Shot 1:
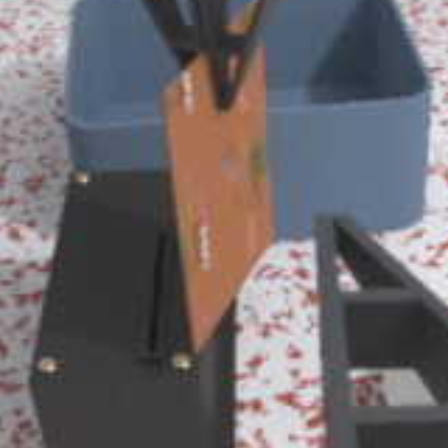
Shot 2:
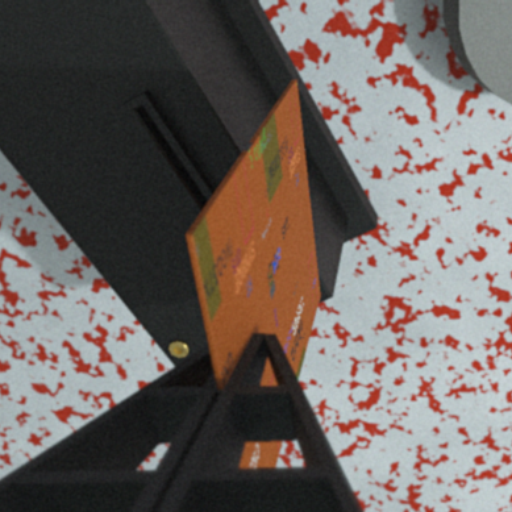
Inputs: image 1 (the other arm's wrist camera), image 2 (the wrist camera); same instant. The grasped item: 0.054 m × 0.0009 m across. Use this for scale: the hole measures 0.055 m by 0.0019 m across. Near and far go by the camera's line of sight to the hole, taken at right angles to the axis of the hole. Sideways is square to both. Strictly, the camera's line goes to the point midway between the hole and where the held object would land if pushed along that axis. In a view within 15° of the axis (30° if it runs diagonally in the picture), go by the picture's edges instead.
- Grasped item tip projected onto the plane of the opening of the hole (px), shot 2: (308,193)
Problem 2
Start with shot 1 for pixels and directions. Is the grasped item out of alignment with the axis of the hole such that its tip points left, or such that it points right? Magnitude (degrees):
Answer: Right, 1 degree
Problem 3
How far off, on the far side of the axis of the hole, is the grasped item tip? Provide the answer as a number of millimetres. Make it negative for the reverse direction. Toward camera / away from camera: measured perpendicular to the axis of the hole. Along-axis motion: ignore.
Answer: -8.7
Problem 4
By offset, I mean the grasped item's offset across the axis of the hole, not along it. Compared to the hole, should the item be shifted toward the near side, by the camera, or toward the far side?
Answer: Toward the far side, 8.7 mm.
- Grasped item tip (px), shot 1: (235,294)
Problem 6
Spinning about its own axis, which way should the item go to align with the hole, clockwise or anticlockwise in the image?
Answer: It should go anticlockwise.
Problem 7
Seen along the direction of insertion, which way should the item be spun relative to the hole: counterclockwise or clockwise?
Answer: It should be spun counterclockwise.
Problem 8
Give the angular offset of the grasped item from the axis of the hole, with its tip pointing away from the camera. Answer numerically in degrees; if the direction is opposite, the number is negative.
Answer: 0
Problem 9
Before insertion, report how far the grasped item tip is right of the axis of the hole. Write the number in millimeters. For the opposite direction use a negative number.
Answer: 23.4
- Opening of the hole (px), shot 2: (209,212)
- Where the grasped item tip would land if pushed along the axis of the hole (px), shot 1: (235,298)
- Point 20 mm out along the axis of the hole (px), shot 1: (151,237)
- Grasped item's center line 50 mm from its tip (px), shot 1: (223,158)
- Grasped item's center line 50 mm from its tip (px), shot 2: (270,293)
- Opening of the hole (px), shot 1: (157,287)
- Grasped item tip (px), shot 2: (307,196)
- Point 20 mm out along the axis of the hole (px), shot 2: (188,246)
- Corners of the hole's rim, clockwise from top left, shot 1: (159,232), (165,232), (155,349), (149,350)
